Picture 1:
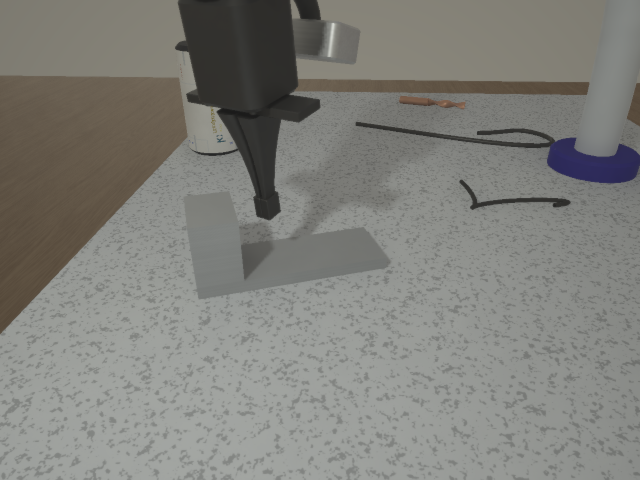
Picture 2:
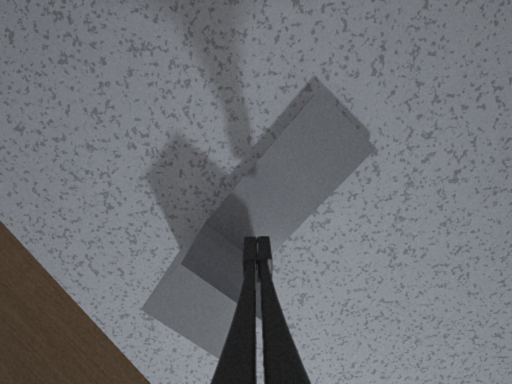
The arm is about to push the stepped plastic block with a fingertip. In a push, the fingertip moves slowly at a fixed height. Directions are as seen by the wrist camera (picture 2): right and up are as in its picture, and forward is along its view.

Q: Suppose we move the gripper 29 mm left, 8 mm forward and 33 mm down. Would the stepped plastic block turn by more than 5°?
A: No
